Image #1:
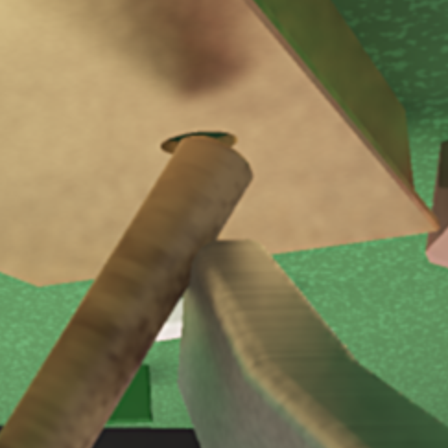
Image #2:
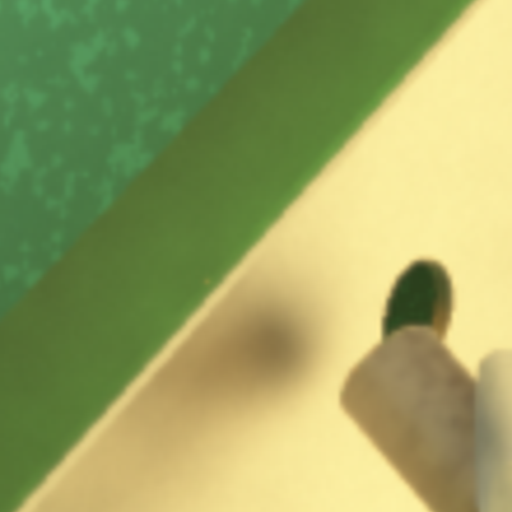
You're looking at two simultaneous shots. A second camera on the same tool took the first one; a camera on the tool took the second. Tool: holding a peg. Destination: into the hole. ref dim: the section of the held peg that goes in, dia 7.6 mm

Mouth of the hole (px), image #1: [198, 143]
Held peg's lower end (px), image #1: [218, 156]
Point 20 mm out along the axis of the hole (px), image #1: [214, 334]
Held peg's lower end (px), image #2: [382, 363]
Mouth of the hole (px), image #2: [418, 314]
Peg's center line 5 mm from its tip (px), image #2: [431, 420]
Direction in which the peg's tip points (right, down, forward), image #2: [-0.61, -0.74, 0.27]
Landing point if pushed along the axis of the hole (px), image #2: [329, 349]
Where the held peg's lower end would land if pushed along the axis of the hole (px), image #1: [215, 112]
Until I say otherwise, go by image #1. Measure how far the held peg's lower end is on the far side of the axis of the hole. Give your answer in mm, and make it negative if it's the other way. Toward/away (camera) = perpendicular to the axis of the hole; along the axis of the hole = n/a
-9
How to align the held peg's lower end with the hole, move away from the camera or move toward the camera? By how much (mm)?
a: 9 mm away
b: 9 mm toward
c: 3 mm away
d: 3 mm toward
a
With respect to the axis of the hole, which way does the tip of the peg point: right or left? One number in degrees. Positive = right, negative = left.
+32
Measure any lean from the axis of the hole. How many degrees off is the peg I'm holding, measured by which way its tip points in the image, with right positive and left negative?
32°
